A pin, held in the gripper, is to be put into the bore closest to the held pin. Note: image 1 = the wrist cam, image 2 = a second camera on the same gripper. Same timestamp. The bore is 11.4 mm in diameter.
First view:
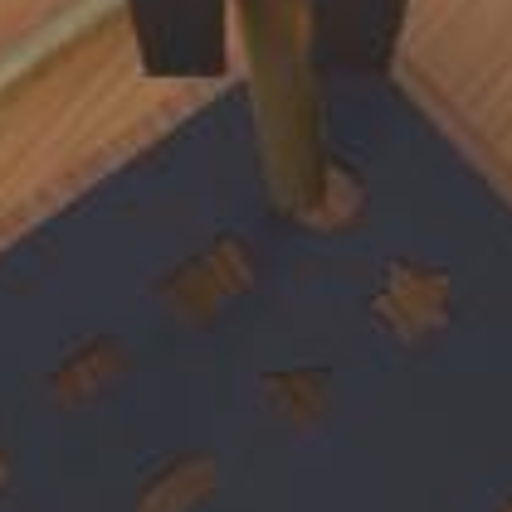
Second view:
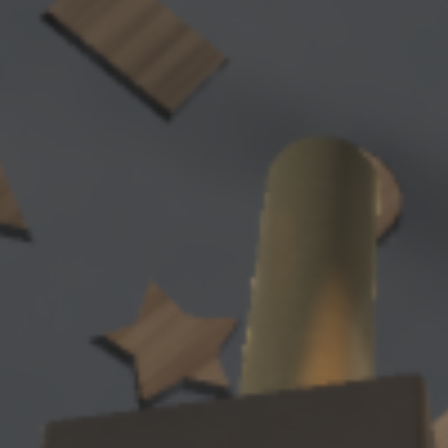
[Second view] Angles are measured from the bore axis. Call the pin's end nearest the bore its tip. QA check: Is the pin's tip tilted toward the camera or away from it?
The tip is tilted 5.9° away from the camera.

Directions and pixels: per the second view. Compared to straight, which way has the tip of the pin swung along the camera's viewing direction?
Away from the camera

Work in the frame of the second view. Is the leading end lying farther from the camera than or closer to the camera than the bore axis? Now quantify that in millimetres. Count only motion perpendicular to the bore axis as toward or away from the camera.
4 mm closer

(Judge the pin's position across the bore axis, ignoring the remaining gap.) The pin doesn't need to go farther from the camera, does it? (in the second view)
Yes, it does.

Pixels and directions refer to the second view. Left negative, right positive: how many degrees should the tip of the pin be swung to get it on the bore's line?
1.8°
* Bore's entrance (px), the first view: [322, 194]
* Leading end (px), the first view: [299, 186]
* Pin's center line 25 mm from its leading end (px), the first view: [287, 114]
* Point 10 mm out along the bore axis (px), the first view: [325, 171]
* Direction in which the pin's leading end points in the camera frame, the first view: [0.11, 0.52, 0.85]
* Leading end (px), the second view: [322, 186]
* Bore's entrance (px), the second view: [333, 203]
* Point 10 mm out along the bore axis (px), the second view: [324, 265]
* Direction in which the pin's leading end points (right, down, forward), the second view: [0.09, -0.39, 0.92]
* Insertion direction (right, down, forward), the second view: [0.13, -0.48, 0.87]
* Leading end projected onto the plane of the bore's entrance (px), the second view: [325, 165]
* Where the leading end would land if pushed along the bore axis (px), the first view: [298, 194]

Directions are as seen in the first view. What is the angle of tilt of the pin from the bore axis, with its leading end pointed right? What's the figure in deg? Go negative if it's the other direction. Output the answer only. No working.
+5.5

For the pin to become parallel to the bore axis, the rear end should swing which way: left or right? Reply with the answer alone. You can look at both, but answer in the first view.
Right
